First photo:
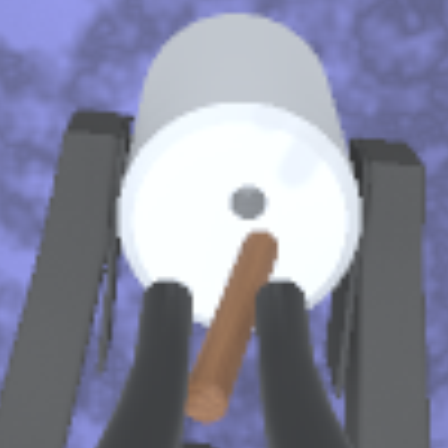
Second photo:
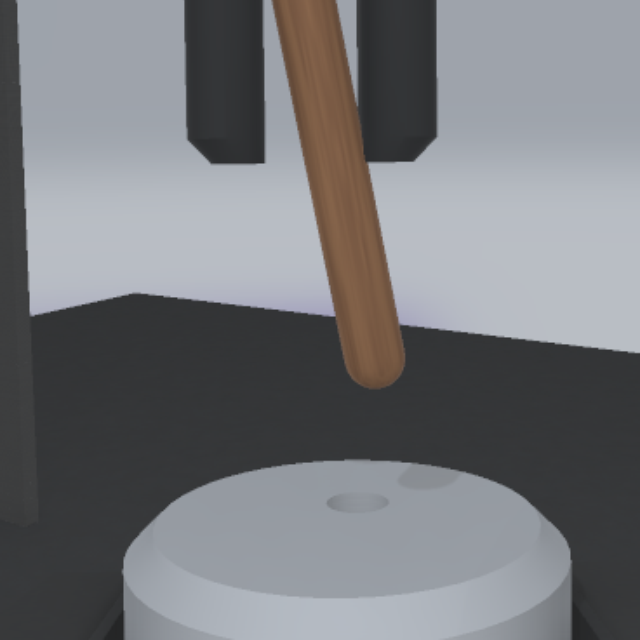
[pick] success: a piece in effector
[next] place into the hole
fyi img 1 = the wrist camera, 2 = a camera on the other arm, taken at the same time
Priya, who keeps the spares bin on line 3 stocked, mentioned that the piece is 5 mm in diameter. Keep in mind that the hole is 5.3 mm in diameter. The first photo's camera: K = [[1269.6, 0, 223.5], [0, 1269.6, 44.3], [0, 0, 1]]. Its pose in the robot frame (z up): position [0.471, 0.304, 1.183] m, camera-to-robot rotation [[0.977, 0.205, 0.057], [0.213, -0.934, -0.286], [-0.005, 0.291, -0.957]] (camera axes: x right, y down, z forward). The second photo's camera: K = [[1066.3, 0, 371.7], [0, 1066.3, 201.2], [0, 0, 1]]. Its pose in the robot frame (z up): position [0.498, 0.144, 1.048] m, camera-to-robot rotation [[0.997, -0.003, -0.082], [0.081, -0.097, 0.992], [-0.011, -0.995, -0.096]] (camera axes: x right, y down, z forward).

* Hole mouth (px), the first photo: [248, 202]
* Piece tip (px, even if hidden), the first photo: [263, 240]
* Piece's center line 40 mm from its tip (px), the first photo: [204, 401]
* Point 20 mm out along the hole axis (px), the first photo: [251, 260]
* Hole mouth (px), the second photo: [357, 502]
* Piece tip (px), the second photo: [380, 386]
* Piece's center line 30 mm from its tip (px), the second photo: [309, 27]
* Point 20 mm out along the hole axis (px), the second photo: [354, 267]
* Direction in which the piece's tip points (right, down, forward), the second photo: [0.19, 0.97, 0.12]
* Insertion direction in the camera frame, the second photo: [0.01, 1.00, 0.05]
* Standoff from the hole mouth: 10.2 mm
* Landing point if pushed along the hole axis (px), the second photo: [381, 506]
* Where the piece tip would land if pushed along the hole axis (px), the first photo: [261, 212]
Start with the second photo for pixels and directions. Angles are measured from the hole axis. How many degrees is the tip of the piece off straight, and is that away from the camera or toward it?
4°, away from the camera
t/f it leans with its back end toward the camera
true
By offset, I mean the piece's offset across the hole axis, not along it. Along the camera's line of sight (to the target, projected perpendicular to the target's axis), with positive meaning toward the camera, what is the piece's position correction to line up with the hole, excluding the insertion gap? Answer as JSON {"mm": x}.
{"mm": -1.2}
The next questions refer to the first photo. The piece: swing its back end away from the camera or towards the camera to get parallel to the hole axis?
Towards
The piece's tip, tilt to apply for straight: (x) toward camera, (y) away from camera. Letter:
y
